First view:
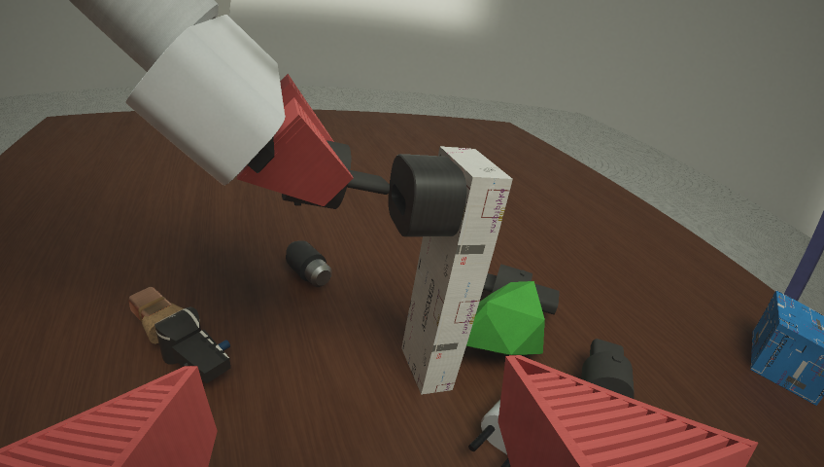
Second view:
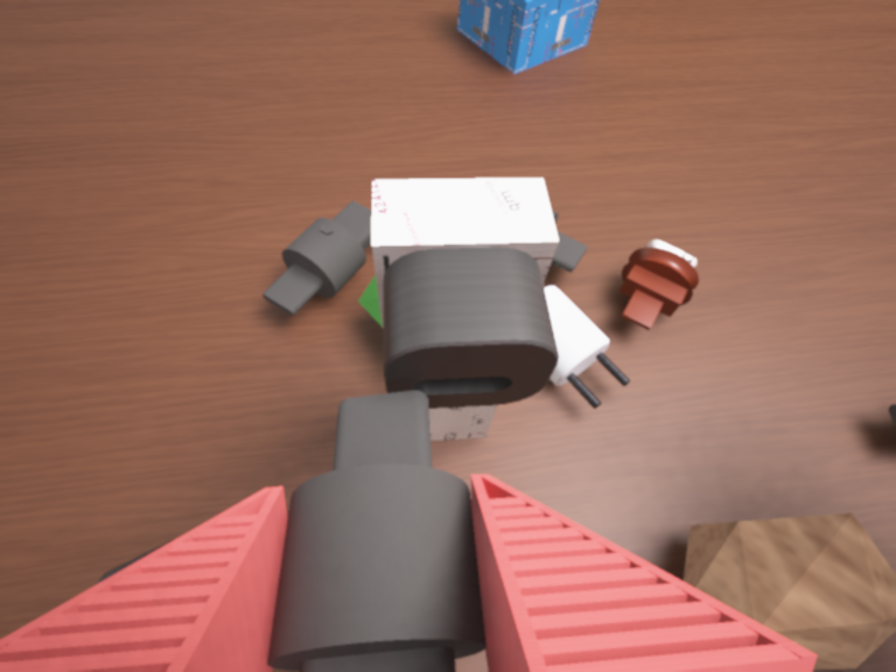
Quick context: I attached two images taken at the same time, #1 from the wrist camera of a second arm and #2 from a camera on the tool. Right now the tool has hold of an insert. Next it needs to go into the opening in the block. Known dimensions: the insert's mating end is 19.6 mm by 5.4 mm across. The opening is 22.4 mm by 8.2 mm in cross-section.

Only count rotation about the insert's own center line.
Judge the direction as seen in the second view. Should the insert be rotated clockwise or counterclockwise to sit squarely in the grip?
Clockwise
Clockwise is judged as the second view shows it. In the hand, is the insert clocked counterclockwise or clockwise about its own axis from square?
Counterclockwise
